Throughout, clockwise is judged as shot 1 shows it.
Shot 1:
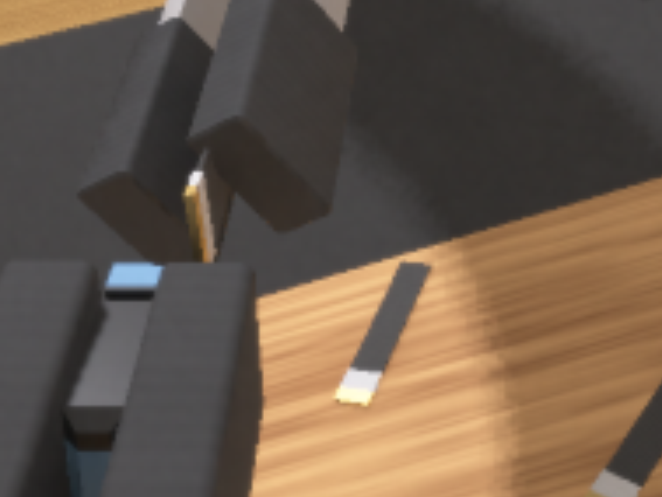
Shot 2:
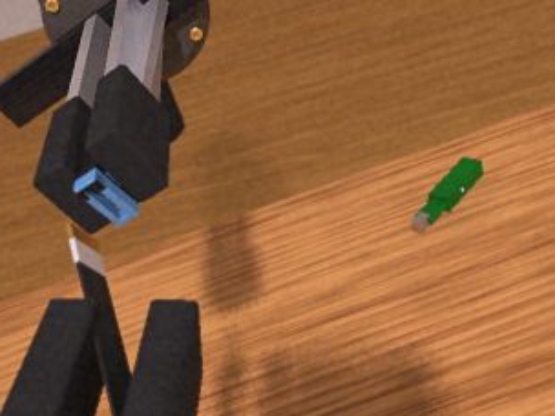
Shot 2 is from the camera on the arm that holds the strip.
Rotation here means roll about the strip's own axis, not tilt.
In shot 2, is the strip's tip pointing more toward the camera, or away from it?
Away
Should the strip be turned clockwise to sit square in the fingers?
No
